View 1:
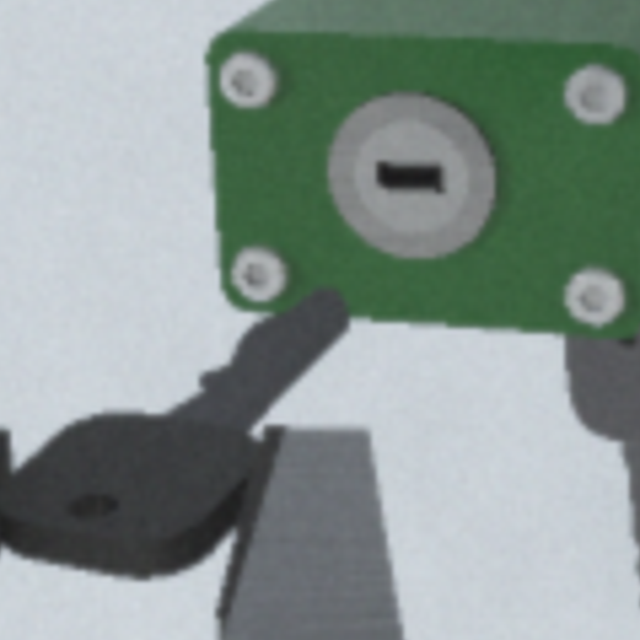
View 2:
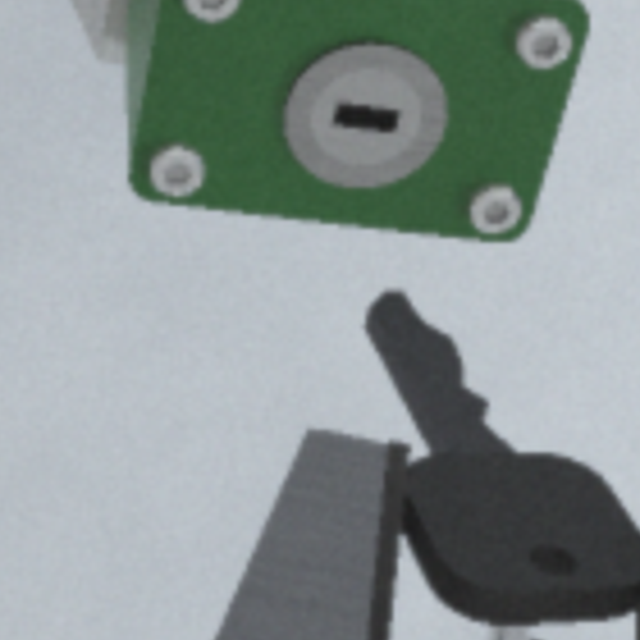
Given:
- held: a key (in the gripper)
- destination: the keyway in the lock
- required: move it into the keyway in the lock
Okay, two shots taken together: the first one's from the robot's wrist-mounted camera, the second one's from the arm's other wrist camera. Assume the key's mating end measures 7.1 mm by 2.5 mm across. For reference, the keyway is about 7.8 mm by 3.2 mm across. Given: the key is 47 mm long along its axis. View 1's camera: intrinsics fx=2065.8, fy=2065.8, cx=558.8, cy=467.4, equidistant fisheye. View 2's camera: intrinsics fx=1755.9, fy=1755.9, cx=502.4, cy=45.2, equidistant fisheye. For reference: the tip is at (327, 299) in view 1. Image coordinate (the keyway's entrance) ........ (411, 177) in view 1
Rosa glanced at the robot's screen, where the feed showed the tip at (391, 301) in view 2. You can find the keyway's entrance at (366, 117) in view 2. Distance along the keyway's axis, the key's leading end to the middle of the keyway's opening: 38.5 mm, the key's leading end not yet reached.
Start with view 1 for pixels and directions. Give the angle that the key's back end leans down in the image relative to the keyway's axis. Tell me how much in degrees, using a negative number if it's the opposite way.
4.1
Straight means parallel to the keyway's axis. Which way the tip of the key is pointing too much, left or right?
It points too much to the right.
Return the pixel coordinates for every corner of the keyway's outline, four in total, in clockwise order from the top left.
(377, 161), (444, 165), (445, 192), (378, 189)
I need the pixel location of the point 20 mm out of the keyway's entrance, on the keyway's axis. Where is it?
(358, 235)
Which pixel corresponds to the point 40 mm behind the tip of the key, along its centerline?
(116, 506)
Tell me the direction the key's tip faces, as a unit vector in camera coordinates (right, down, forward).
[0.33, -0.47, 0.81]
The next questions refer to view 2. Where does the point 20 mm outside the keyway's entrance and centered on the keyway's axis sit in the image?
(390, 206)
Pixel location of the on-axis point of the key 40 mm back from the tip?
(533, 553)
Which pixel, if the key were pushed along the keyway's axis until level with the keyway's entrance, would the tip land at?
(343, 115)
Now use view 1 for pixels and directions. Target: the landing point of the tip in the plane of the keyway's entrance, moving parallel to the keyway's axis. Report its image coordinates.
(434, 177)
